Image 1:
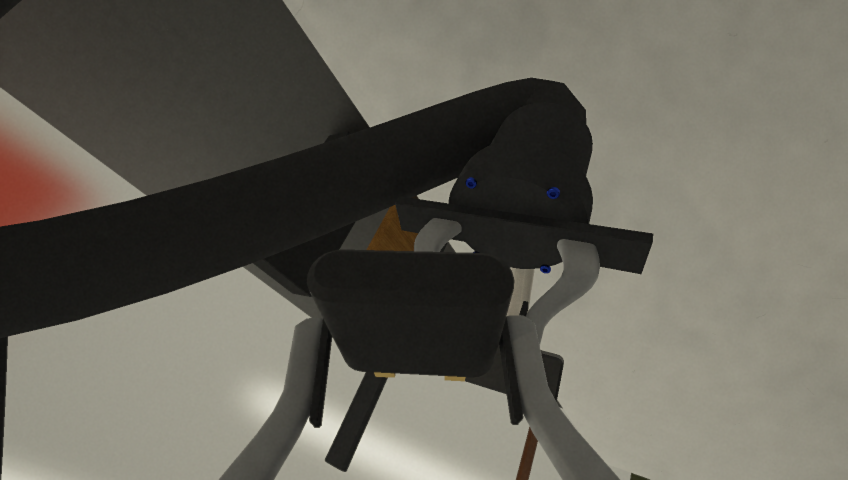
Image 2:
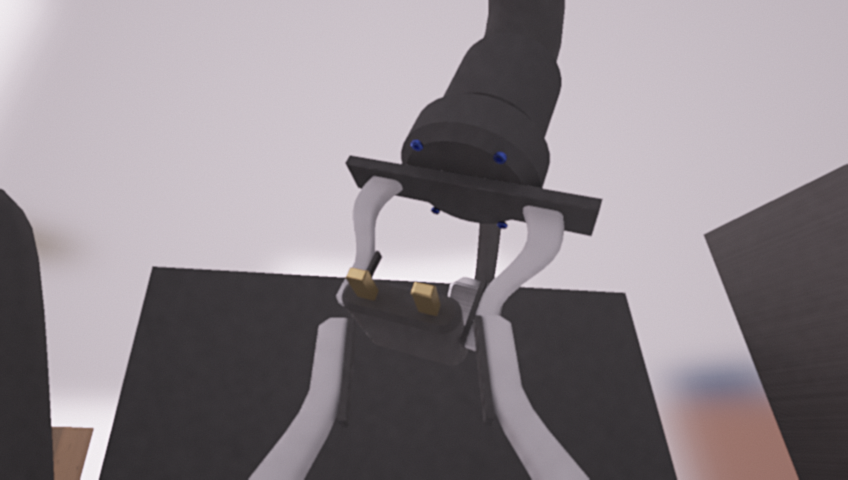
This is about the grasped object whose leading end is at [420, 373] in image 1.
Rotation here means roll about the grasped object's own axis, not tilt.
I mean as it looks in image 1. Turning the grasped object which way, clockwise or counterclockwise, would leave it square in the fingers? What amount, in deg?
counterclockwise, 4.8°
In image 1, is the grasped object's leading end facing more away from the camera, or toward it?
away
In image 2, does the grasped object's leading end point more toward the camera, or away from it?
toward
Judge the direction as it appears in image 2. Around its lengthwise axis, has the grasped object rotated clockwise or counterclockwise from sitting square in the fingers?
counterclockwise
